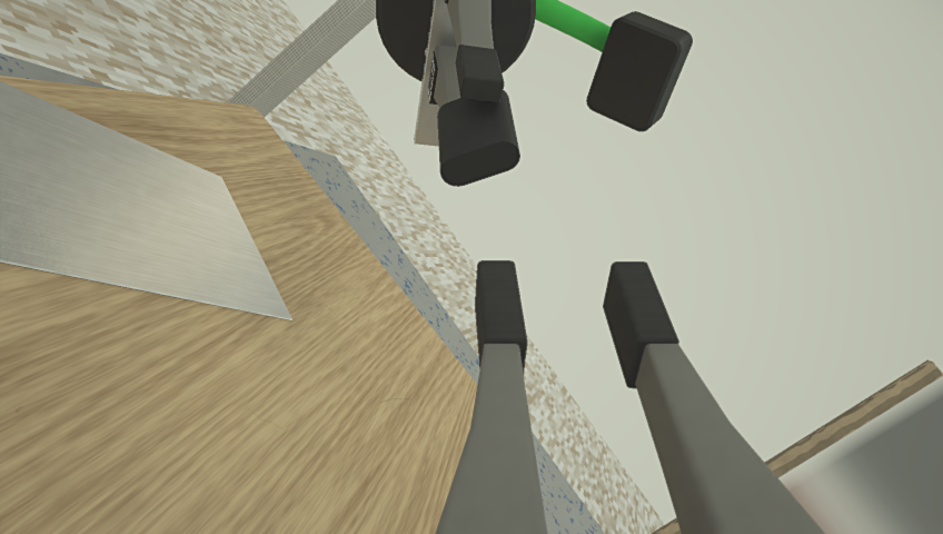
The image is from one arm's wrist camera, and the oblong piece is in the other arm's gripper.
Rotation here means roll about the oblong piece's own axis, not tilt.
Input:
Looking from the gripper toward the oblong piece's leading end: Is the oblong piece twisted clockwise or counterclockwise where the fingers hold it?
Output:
Clockwise
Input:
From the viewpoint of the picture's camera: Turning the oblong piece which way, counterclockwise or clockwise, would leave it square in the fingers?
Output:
Clockwise
